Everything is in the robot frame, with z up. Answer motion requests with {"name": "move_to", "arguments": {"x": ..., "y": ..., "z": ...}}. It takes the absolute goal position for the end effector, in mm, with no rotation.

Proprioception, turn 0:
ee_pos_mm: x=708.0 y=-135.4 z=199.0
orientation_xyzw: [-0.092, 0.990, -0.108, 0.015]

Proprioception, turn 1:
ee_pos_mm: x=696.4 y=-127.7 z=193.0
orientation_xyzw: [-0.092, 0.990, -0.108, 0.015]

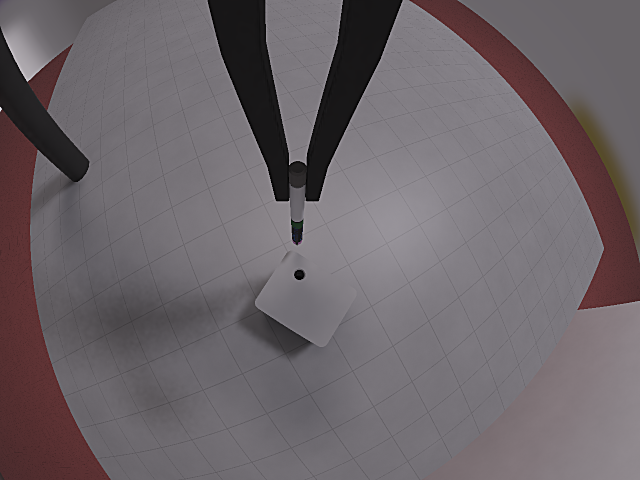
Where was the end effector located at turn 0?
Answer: x=708.0 y=-135.4 z=199.0

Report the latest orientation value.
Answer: [-0.092, 0.990, -0.108, 0.015]

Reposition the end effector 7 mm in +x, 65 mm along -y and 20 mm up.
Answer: {"name": "move_to", "arguments": {"x": 703.4, "y": -192.7, "z": 213.0}}
